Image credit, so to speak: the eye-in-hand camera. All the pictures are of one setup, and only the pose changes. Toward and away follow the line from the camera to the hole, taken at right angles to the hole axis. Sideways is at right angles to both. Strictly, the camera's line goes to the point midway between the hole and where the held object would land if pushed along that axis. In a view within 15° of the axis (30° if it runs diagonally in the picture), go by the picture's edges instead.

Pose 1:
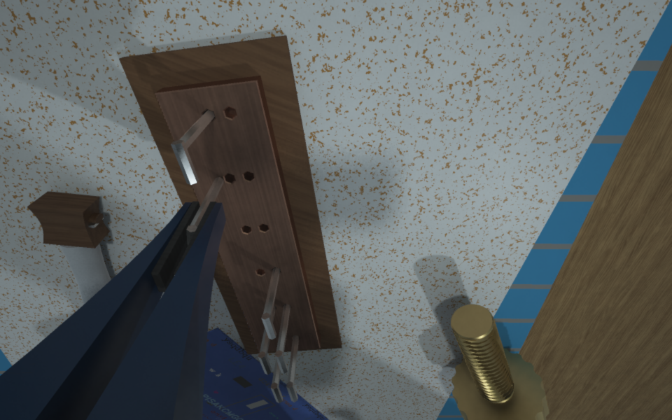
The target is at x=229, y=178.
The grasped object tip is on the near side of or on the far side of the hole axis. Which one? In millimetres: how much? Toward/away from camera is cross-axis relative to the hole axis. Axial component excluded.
far side, 2.5 mm
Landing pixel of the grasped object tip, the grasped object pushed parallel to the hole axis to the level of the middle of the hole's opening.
x=220, y=179
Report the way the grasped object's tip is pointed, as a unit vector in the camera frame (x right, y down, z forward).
[0.00, -0.59, 0.81]

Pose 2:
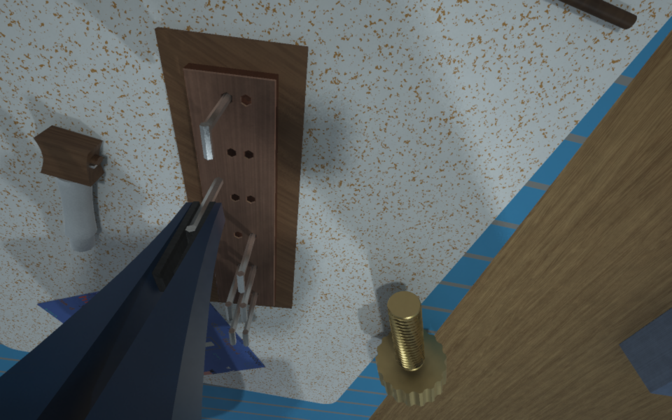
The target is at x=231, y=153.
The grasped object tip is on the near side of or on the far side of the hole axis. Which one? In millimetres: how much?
near side, 2.3 mm
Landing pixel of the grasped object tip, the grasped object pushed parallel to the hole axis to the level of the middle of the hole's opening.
x=234, y=149
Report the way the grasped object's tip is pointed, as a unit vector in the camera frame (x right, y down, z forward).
[0.00, -0.59, 0.81]

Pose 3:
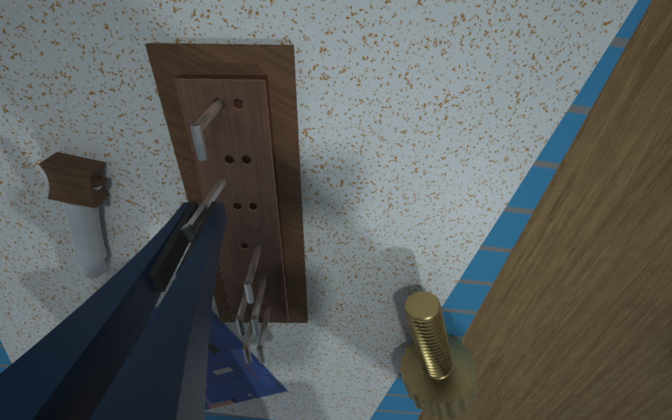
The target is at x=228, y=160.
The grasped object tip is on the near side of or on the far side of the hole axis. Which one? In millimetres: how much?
near side, 3.4 mm
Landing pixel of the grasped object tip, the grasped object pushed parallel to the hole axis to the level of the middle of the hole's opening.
x=235, y=156
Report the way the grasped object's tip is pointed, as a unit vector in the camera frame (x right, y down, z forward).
[0.07, -0.55, 0.83]

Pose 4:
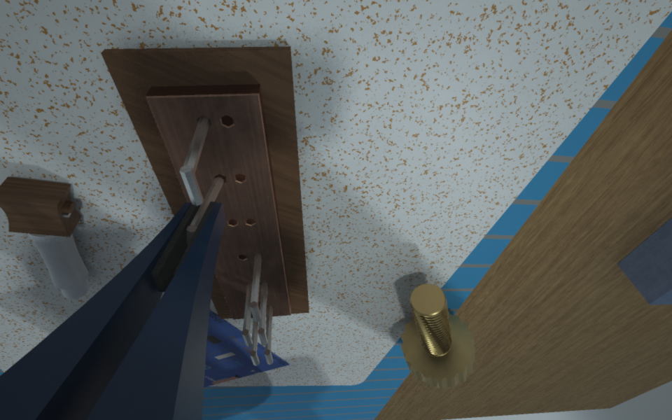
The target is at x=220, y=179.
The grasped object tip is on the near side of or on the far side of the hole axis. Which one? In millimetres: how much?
far side, 0.3 mm
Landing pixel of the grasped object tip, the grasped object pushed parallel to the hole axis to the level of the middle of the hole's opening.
x=219, y=179
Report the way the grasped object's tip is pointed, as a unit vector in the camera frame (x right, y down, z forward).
[0.00, -0.59, 0.81]

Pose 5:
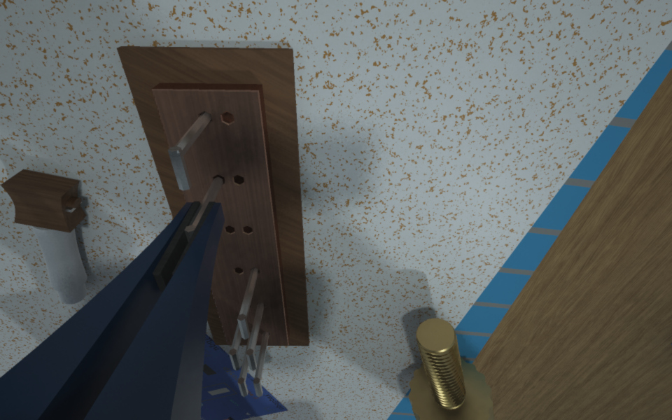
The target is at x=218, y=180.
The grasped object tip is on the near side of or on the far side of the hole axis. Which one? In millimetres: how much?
0.0 mm
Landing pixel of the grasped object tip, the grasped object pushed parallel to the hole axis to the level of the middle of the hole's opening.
x=218, y=180
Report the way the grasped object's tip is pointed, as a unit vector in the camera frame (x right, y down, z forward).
[0.00, -0.59, 0.81]

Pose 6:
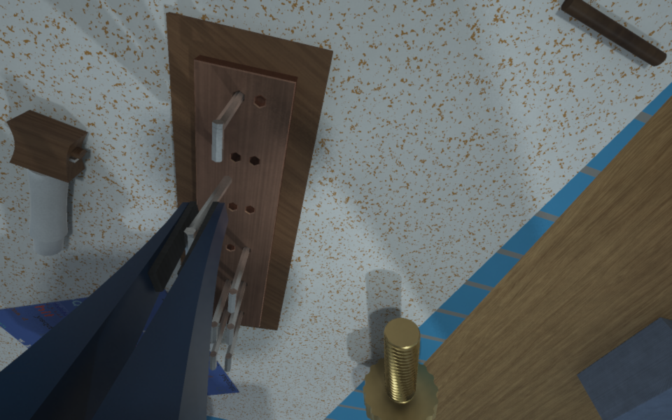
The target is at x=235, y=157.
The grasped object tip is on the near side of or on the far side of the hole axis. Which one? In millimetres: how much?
far side, 3.5 mm
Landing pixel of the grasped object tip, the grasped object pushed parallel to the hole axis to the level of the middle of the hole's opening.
x=234, y=165
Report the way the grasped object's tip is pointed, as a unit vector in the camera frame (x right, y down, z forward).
[0.15, -0.63, 0.76]

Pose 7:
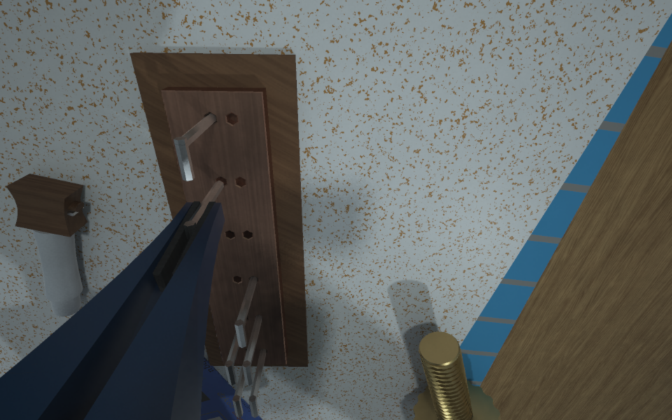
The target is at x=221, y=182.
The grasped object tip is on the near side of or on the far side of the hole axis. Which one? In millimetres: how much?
0.0 mm
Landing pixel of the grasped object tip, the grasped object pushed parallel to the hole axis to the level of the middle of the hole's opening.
x=221, y=182
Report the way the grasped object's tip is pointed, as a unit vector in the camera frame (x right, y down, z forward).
[0.00, -0.50, 0.87]
